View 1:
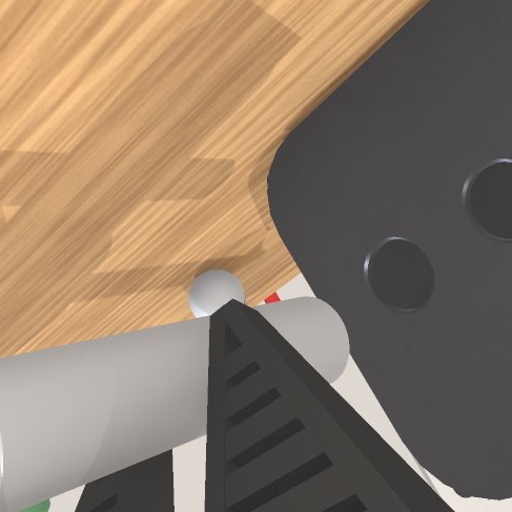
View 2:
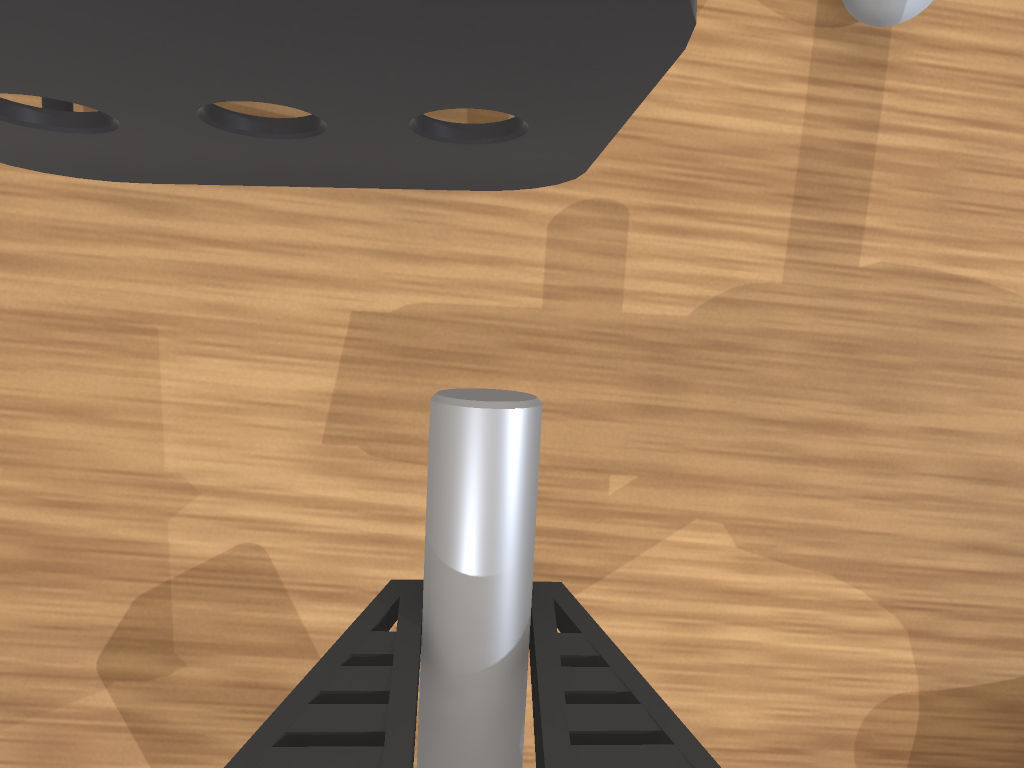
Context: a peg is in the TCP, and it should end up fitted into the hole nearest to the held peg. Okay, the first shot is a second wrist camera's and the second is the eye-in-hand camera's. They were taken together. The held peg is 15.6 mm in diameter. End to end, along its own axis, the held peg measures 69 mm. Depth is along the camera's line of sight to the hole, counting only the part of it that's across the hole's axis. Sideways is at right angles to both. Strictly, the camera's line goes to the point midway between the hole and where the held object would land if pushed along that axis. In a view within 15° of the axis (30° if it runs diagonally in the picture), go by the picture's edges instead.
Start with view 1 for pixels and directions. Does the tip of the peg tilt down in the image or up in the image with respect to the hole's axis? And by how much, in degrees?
down, 3°
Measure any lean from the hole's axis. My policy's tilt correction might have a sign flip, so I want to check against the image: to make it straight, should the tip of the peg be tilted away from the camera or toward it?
The tip should be tilted toward the camera.
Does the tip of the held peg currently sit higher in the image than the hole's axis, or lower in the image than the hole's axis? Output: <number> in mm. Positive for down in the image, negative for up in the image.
6.2
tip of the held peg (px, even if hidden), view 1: (312, 340)
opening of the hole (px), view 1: (398, 275)
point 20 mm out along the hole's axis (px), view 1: (353, 289)
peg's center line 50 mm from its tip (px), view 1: (94, 406)
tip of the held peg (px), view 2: (486, 394)
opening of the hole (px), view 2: (469, 128)
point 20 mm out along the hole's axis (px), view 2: (469, 268)
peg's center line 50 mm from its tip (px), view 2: (471, 730)
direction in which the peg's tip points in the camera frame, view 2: [0.05, -0.99, -0.11]
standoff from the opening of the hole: 37.9 mm
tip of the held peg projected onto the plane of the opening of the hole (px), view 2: (487, 115)
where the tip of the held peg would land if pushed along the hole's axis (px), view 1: (406, 303)
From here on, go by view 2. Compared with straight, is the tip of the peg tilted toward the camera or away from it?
The tip is tilted 2° toward the camera.
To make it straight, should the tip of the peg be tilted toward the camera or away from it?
The tip should be tilted 2° away from the camera.
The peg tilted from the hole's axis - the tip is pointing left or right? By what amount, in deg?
right, 2°
